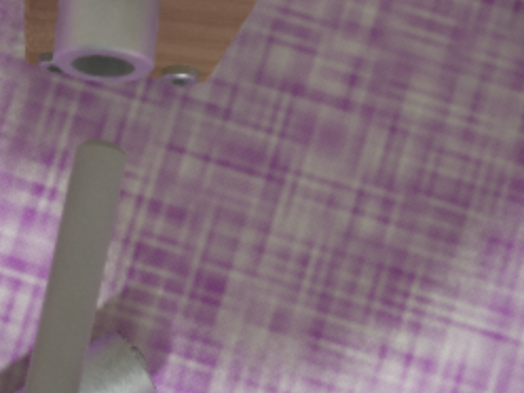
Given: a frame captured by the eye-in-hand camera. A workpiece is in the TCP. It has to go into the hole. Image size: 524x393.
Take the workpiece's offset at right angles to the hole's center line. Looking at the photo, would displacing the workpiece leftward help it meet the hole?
Yes
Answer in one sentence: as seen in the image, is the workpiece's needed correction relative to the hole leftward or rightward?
Its needed correction is leftward.
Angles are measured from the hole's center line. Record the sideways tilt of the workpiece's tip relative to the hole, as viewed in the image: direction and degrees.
Right, 6°
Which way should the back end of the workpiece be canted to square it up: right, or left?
It should be canted right.
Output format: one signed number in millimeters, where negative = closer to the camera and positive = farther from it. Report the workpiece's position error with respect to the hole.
7.8
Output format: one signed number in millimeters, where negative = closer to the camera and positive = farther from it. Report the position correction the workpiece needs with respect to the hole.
-7.8
